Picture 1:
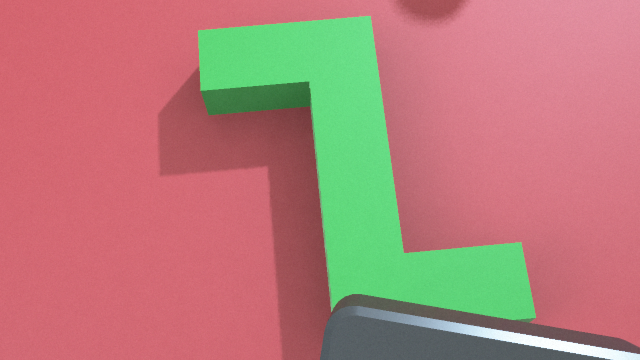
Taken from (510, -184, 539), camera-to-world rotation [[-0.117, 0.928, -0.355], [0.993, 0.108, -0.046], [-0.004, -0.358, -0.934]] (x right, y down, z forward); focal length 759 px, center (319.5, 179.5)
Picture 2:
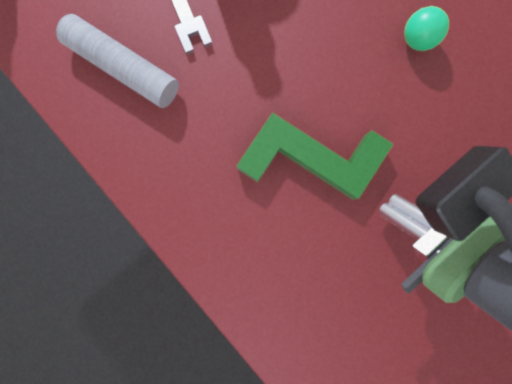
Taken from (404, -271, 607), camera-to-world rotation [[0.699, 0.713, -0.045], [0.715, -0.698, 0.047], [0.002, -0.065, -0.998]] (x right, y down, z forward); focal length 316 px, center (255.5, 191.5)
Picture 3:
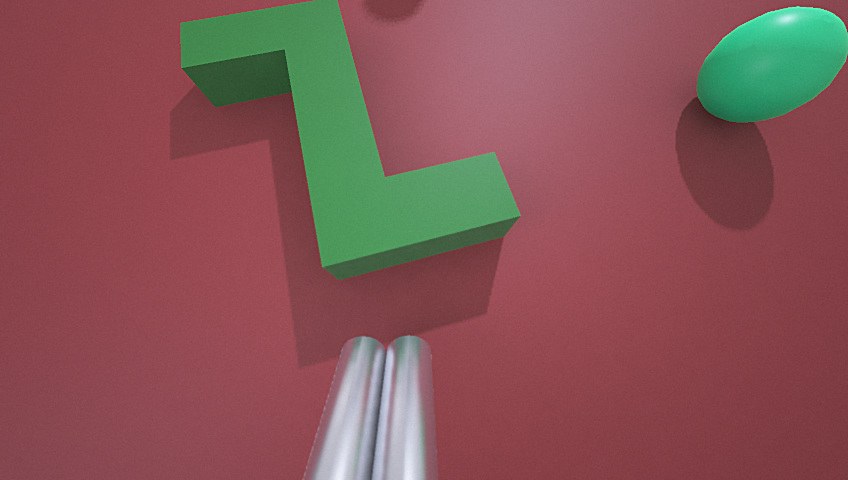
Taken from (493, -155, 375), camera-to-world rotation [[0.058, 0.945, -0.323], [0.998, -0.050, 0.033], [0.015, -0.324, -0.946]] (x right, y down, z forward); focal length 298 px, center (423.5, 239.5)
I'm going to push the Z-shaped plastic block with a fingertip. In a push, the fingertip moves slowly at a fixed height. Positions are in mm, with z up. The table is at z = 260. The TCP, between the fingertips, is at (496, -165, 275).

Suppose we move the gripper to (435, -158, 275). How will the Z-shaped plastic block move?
It slides, and turns counterclockwise by about 10° (seen from above).

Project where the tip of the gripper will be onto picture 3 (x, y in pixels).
(402, 183)

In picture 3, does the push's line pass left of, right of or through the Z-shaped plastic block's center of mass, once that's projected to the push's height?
Right of it

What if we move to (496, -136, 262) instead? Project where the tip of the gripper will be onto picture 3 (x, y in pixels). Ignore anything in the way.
(472, 347)

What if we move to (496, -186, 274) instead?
(319, 359)
